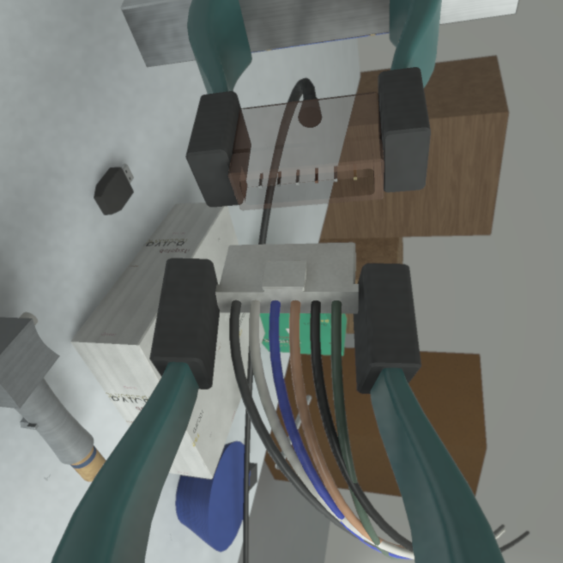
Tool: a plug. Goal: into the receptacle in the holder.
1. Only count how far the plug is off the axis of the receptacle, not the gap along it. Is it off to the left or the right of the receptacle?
left

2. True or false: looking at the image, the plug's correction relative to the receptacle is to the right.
True

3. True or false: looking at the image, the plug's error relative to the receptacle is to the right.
False

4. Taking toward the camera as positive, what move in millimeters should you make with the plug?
10.2 mm

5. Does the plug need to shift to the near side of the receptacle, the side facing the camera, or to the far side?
near

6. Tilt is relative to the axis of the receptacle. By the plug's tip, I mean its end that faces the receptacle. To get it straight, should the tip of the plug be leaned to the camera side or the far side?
Lean it 5° to the camera side.

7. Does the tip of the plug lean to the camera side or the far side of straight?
It leans to the far side, by 5°.

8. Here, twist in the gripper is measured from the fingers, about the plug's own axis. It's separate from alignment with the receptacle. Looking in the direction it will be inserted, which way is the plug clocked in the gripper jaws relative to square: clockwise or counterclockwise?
Counterclockwise

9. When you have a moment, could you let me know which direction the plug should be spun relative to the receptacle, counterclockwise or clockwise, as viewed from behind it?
Counterclockwise

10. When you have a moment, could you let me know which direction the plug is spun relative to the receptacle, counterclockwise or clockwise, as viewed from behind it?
Clockwise

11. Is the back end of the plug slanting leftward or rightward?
It slants leftward.
